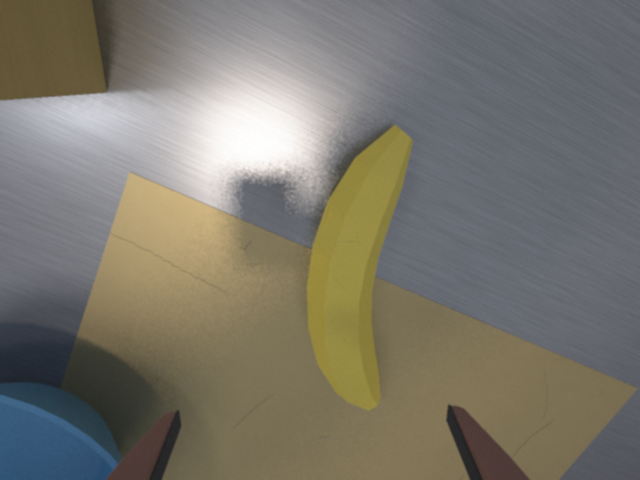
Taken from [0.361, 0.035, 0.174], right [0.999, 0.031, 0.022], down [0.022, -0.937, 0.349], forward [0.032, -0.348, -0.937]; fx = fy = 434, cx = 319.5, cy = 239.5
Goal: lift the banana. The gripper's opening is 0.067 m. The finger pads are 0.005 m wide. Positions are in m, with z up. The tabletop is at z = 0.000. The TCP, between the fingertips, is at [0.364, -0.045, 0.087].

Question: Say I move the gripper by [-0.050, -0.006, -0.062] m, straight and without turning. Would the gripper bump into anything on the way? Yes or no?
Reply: No

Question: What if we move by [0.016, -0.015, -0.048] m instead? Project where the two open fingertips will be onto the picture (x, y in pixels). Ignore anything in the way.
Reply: [264, 354] and [446, 351]

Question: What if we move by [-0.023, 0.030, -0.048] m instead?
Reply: [143, 237] and [347, 234]
